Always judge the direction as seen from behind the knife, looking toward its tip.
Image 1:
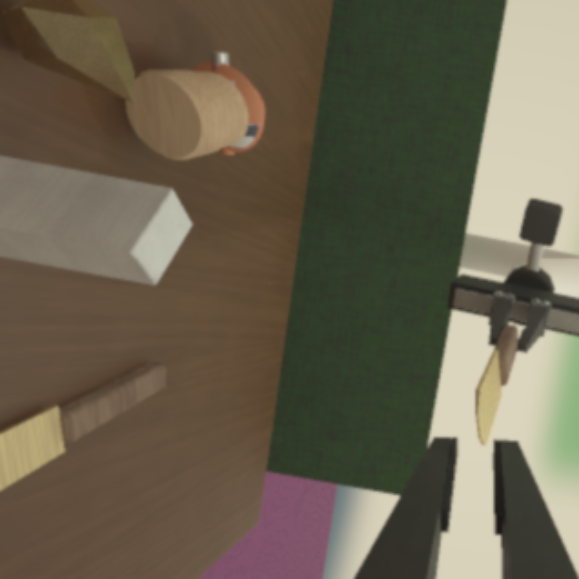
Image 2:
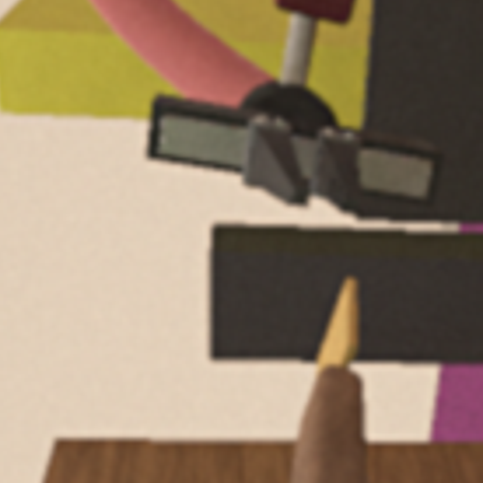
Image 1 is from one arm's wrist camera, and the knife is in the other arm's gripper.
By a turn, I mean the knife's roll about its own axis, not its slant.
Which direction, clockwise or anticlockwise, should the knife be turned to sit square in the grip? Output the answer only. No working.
Anticlockwise

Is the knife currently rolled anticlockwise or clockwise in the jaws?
Clockwise
